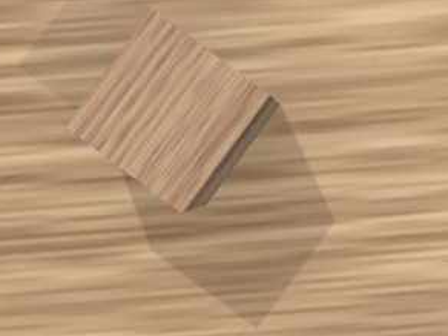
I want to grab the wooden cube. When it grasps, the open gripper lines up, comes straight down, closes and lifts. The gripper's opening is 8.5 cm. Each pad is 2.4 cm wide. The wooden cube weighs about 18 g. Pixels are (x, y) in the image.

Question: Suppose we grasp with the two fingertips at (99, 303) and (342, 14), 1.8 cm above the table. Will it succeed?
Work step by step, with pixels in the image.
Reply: Way in: clear.
The fingers overlap it by 1.3 cm from their tips.
Width at the pads: 3.0 cm
Once gripped, the pads press on it head-on.
Weight: about 18 g
Center of mass: (181, 114), 1.1 cm horizontally from the middle of where it's gripped
The pads can hold that.
Answer: Yes
